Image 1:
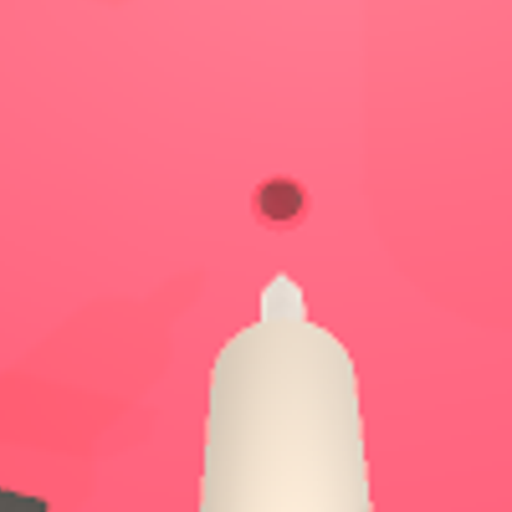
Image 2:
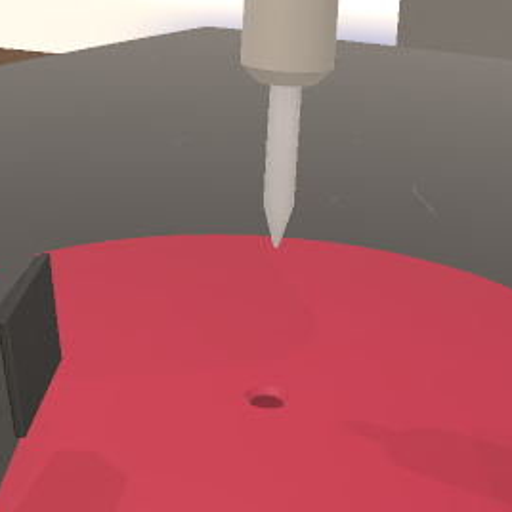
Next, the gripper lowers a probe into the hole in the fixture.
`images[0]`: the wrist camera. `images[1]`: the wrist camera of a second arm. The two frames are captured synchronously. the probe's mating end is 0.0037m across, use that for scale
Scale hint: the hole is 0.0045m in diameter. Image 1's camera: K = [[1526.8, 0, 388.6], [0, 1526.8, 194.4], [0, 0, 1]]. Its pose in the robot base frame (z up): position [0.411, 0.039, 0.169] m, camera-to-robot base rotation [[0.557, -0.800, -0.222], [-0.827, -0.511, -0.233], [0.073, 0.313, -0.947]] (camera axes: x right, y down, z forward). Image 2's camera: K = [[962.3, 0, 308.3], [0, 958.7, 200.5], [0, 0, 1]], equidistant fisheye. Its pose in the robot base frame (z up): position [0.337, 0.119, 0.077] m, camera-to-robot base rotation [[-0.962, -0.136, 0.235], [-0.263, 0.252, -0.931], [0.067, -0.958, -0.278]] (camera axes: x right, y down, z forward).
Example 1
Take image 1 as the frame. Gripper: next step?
It's lined up and straight, so push it straight in.
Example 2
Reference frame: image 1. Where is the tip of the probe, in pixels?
(281, 277)
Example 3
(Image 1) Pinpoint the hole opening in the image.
(280, 203)
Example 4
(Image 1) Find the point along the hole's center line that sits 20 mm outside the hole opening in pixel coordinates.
(281, 272)
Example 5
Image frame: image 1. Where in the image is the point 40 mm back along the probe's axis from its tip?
(285, 494)
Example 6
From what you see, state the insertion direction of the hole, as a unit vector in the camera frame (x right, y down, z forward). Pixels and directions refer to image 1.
[-0.07, -0.31, 0.95]
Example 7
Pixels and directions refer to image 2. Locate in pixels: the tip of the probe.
(275, 246)
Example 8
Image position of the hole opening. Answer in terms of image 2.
(267, 397)
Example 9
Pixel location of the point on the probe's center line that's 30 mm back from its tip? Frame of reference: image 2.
(291, 5)
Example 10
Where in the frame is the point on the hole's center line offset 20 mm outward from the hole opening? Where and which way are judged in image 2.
(275, 256)
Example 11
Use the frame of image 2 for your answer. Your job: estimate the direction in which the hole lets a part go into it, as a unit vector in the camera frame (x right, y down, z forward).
[-0.07, 0.96, 0.28]
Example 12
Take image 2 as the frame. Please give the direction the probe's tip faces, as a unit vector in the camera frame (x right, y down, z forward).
[-0.07, 0.96, 0.28]
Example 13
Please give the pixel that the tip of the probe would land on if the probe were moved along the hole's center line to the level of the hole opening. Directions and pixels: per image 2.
(267, 397)
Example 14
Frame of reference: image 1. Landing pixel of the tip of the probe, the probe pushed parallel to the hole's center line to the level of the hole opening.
(280, 203)
